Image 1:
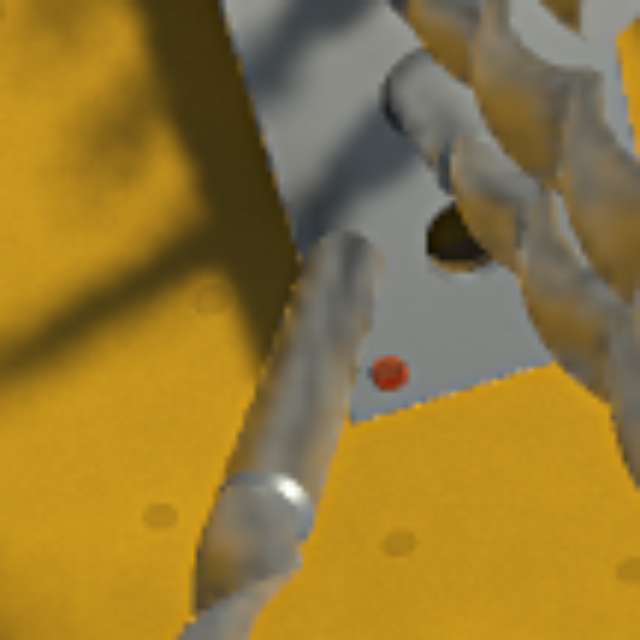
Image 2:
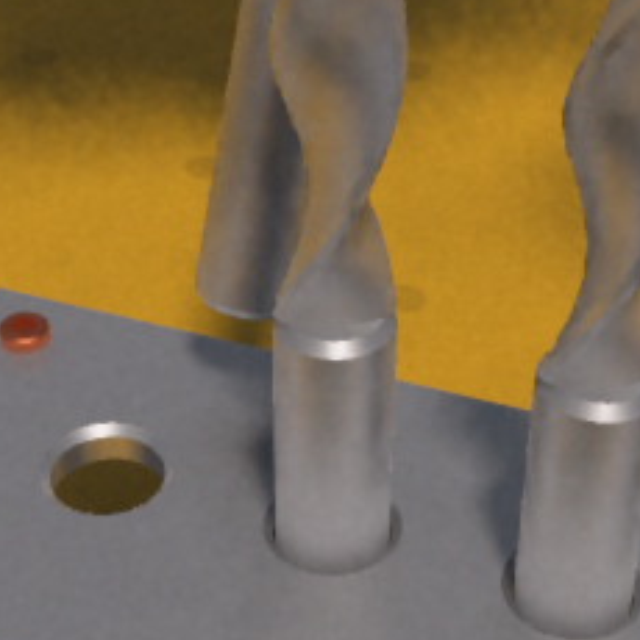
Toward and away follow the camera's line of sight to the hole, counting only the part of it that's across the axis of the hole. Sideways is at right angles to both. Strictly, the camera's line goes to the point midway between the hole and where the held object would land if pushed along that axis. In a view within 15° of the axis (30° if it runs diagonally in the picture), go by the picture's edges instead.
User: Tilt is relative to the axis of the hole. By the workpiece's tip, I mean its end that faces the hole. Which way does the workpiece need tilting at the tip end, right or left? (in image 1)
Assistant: Left

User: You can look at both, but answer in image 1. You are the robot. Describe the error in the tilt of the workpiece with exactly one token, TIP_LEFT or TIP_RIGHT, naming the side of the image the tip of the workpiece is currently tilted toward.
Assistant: TIP_RIGHT

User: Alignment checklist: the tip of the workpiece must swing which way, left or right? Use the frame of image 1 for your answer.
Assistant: left

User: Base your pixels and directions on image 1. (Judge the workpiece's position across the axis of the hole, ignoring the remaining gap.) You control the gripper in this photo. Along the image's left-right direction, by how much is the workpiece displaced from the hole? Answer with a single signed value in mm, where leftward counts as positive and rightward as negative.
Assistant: +11.7 mm

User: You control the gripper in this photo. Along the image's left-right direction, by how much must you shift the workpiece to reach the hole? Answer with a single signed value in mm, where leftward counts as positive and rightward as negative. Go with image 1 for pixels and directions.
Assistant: -11.7 mm

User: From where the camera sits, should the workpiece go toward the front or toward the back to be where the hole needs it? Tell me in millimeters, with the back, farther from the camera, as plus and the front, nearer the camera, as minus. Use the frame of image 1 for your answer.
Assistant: +8.3 mm

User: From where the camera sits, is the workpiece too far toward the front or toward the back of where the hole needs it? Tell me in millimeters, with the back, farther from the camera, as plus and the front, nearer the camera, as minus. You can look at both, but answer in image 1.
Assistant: -8.3 mm

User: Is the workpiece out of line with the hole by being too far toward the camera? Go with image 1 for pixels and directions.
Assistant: Yes
